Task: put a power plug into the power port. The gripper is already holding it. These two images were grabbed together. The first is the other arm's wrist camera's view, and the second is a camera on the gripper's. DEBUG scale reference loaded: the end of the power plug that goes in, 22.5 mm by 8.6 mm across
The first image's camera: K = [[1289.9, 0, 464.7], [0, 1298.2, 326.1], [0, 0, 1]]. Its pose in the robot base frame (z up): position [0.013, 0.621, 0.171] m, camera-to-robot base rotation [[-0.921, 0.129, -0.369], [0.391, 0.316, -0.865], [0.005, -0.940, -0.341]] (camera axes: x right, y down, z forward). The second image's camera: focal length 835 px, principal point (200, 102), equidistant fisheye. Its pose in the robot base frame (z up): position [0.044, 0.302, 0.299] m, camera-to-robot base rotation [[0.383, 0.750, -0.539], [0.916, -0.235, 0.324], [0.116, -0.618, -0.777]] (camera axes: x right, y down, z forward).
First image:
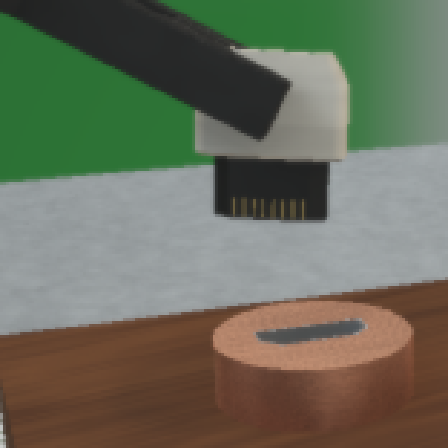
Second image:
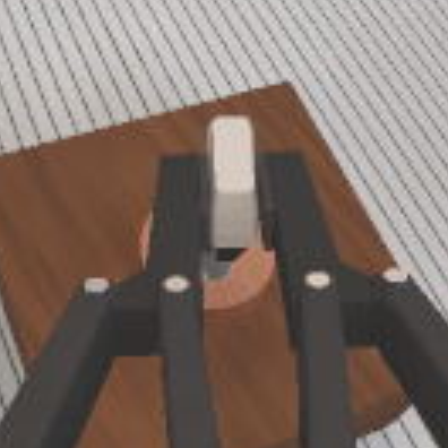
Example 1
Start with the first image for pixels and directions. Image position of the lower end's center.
(270, 216)
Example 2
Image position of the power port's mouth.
(313, 332)
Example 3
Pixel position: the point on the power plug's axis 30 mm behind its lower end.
(274, 63)
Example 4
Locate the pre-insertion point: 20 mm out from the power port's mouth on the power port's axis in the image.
(309, 240)
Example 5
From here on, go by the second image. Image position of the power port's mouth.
(208, 246)
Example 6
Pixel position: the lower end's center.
(230, 226)
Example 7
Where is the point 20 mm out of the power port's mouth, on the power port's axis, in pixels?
(216, 212)
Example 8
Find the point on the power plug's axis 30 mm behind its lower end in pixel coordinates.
(232, 158)
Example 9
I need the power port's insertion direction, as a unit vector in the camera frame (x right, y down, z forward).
[-0.12, 0.62, 0.78]
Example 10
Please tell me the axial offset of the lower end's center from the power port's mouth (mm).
25.6 mm
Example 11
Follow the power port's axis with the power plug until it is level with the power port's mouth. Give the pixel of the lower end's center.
(217, 268)
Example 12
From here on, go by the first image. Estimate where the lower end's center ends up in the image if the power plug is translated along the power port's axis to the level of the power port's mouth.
(276, 337)
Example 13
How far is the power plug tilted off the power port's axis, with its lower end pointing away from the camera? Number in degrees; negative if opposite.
-7
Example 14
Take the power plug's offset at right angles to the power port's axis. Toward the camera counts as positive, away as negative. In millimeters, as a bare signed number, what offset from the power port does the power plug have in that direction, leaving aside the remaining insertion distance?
1.8
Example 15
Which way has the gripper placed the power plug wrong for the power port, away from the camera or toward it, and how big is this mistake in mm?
Toward the camera, 1.8 mm.
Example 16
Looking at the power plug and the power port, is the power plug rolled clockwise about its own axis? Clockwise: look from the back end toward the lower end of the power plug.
yes
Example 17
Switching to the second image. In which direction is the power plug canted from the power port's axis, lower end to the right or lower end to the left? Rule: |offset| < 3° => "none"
right
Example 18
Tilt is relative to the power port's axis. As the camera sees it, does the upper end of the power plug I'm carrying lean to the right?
No
